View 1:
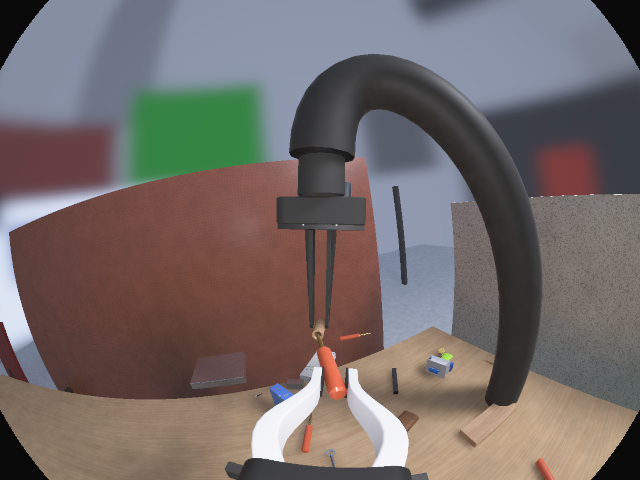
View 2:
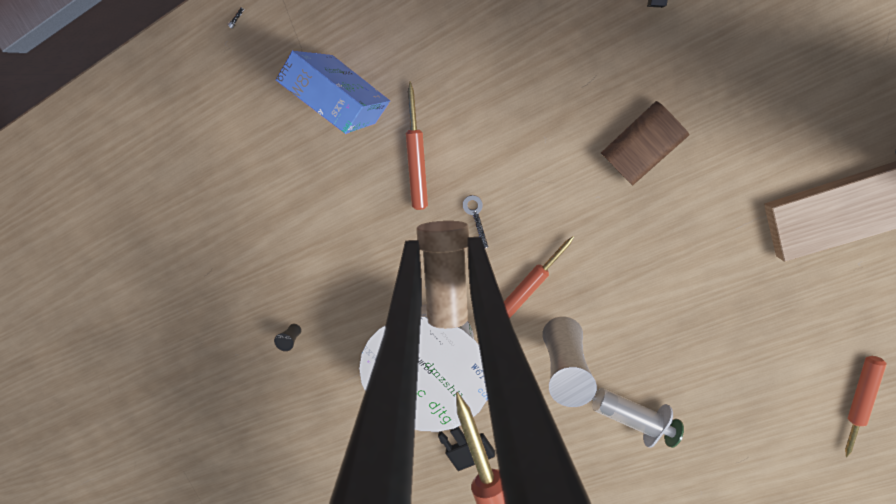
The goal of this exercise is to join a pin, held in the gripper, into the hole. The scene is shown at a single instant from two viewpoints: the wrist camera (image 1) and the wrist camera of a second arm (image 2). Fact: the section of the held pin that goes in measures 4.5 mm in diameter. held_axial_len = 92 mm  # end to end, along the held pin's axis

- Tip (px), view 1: (317, 334)
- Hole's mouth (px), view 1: (317, 335)
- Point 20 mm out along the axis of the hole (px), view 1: (315, 343)
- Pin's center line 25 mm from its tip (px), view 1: (321, 346)
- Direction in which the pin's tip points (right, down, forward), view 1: [-0.16, -0.07, 0.98]
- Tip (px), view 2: (456, 392)
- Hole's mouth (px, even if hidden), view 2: (447, 321)
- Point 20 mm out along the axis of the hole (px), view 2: (450, 377)
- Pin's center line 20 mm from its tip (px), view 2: (475, 444)
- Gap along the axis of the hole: 19 mm
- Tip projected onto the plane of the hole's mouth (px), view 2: (453, 334)
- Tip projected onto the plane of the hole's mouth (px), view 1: (319, 326)
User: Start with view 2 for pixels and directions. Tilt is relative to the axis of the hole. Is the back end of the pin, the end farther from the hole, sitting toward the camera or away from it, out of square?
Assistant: Away from it
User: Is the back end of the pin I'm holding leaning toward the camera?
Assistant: No.
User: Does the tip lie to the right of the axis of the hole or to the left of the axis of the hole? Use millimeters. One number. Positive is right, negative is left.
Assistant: 2
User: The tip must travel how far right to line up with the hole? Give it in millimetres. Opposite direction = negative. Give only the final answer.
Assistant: -2
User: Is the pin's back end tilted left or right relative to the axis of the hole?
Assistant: Right
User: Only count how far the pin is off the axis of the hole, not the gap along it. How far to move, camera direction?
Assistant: 11 mm away from the camera.
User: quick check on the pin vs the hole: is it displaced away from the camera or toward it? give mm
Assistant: toward the camera, 11 mm
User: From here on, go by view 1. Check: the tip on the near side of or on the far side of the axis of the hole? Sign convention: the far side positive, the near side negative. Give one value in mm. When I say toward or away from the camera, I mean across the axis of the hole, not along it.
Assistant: -11
